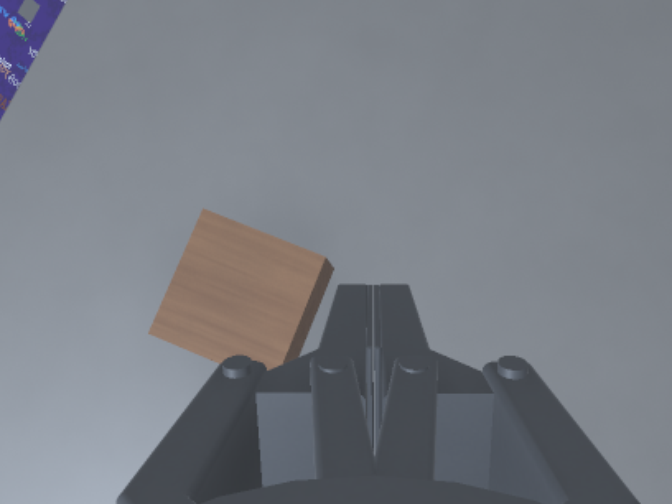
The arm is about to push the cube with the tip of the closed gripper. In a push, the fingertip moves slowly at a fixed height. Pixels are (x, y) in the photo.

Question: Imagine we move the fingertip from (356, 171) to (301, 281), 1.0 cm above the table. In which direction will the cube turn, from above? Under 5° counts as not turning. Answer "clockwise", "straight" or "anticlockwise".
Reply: clockwise
